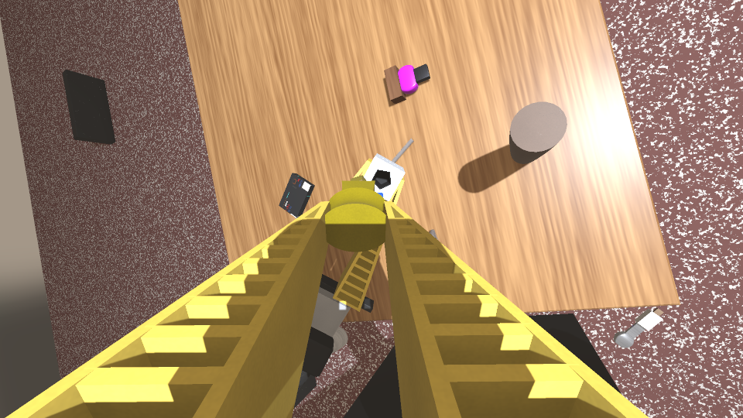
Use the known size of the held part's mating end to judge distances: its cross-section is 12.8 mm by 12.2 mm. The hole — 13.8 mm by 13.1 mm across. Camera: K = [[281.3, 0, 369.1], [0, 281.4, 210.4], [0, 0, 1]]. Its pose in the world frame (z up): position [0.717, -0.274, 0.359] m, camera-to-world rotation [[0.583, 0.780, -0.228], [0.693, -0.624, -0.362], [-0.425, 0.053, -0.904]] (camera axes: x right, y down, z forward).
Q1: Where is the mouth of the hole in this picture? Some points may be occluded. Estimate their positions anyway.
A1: [381, 179]
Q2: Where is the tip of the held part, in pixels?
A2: [359, 184]
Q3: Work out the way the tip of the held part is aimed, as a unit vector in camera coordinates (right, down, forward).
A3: [-0.01, -0.37, 0.93]
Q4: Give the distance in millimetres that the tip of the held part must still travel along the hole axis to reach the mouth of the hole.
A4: Hard to tell when looking along the axis: probably 15 to 37 mm. A look from the side would settle it.
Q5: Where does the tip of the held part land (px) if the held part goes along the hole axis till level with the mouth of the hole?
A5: [362, 178]
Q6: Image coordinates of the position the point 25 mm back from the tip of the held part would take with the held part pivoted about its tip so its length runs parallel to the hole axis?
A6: [354, 191]
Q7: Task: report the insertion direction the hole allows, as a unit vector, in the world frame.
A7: [-0.38, -0.14, -0.92]
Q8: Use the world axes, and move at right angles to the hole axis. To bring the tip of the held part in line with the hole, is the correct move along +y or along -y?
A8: +y
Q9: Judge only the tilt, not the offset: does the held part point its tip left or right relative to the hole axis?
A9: left
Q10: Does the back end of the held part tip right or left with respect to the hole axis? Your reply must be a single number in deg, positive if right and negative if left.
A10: 5
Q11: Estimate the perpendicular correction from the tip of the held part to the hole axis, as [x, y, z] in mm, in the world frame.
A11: [9.0, 9.9, -5.2]
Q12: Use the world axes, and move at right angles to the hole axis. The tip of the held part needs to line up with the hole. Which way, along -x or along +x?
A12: +x
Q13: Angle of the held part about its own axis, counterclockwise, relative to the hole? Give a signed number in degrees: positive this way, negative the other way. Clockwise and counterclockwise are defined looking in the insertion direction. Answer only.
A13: 28
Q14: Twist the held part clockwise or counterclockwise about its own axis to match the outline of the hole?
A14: clockwise
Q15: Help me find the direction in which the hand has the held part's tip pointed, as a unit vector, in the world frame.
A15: [-0.50, -0.12, -0.86]
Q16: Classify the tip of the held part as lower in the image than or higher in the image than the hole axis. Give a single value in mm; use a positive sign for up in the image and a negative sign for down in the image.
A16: 0.3
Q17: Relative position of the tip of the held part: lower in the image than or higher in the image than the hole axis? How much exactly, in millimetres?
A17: 0.3 mm higher
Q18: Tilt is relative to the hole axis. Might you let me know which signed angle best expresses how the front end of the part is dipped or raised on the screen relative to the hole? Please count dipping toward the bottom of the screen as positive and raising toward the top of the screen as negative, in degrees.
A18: -7°
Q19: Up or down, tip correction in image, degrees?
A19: Down 7°
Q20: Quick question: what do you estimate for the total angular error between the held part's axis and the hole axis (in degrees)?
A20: 8
